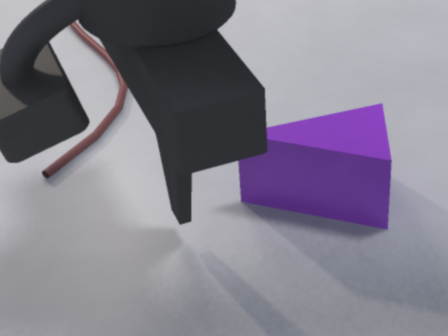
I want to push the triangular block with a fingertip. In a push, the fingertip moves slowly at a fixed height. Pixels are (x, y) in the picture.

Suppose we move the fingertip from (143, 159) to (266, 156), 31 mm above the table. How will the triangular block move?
It slides along with almost no turn.
